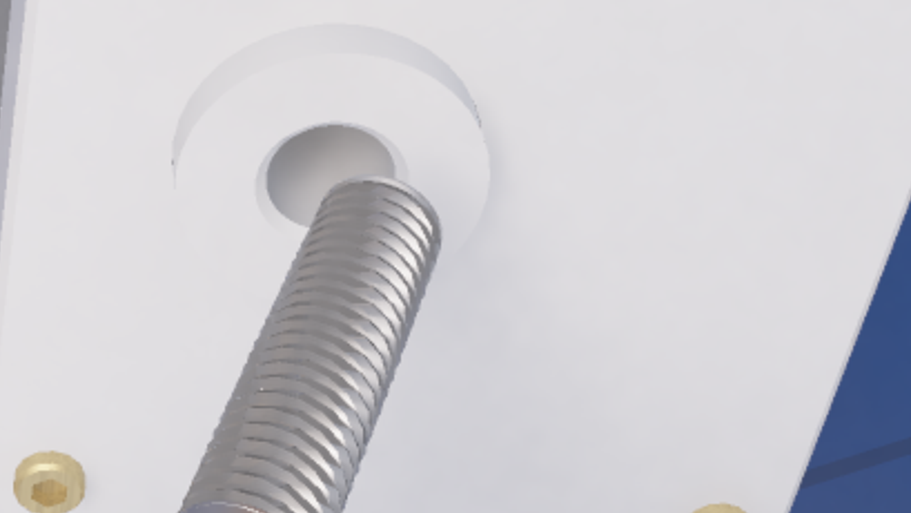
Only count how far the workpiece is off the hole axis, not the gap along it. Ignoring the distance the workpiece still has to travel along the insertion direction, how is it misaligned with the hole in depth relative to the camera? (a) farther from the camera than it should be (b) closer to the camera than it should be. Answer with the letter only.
b
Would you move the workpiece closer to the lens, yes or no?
No
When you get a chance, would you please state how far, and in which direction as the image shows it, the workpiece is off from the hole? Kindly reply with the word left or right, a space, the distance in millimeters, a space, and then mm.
right 3 mm
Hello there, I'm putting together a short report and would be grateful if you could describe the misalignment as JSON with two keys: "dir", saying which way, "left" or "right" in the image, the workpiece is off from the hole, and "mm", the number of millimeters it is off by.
{"dir": "right", "mm": 3}
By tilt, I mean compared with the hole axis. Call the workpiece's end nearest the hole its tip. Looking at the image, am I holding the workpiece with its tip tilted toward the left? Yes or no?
No
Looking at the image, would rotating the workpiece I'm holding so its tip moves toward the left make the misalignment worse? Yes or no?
No
